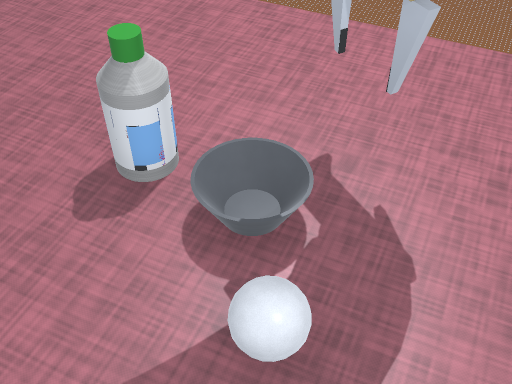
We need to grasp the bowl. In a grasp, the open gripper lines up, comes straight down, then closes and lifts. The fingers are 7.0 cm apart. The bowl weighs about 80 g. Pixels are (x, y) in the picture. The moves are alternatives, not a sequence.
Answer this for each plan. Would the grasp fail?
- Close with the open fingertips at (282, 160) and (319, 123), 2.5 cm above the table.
Yes
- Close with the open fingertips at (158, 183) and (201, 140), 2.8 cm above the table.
Yes
